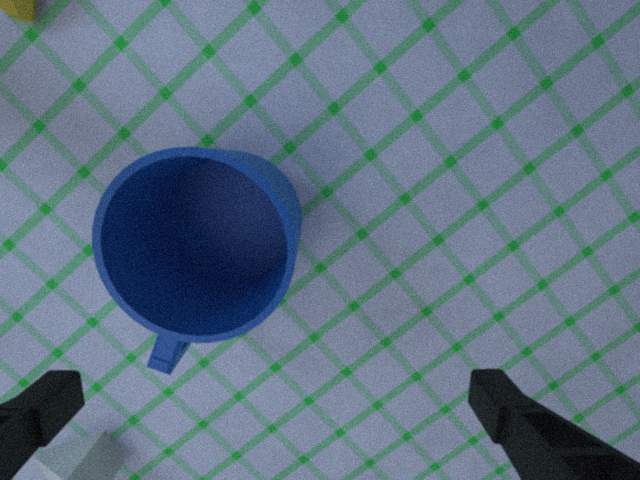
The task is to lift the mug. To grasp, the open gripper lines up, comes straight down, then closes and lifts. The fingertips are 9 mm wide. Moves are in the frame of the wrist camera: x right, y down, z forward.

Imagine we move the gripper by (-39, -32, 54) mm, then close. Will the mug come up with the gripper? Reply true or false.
true

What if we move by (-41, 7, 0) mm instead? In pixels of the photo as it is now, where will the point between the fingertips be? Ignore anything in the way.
(131, 412)

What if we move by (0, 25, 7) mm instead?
(282, 461)

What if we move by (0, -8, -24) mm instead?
(265, 393)

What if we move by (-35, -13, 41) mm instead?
(201, 312)

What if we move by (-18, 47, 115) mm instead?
(270, 388)

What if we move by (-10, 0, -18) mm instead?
(225, 417)

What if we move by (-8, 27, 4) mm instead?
(252, 471)

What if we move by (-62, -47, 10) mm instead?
(82, 223)
